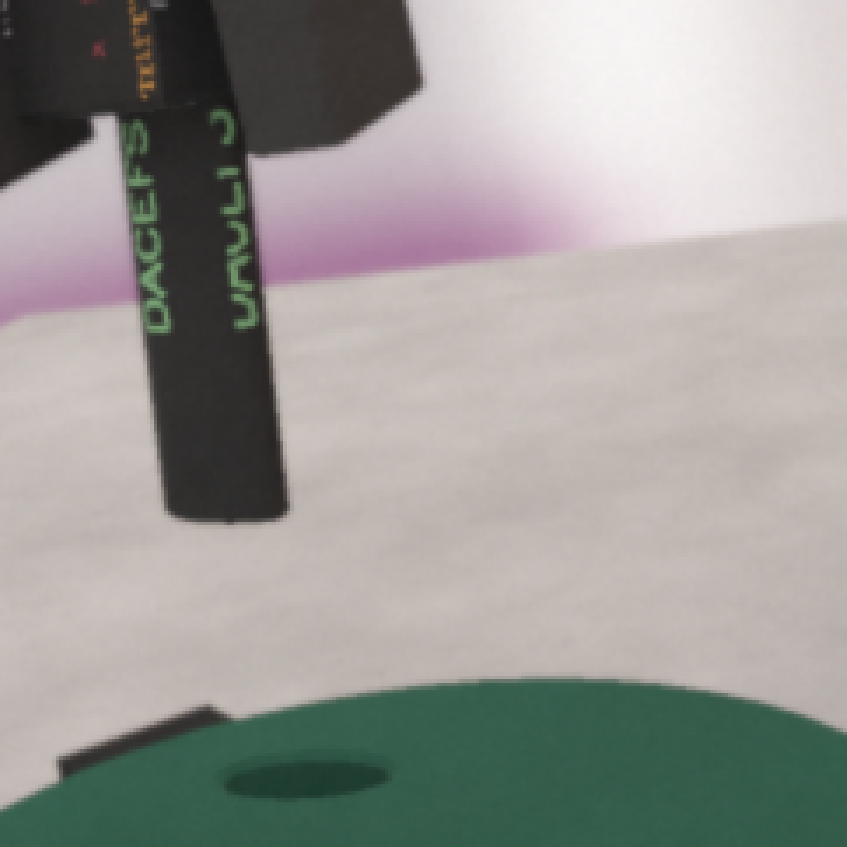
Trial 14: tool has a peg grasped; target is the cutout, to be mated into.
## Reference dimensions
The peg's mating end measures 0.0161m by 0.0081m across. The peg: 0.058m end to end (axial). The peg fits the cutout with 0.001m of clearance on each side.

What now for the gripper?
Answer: Tilt the peg's rear end 4.1° to the left and 4.4° toward the viewer, pivoting on its leading end. Turn it 19.6° anticlockwise, as seen from its rear end. Move the peg 2.6 mm to the right and 0.8 mm toward the viewer. Then slide it straight in.
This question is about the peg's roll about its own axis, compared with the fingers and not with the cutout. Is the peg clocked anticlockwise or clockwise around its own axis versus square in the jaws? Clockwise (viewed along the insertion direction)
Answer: Clockwise
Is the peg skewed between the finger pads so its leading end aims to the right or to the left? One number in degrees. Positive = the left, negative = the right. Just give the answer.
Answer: 1.4
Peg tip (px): (227, 515)
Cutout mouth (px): (304, 773)
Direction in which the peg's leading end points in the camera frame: [0.12, 0.99, 0.09]
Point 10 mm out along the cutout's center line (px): (286, 678)
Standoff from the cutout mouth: 27.2 mm
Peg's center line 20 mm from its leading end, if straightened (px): (188, 316)
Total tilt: 6.0°
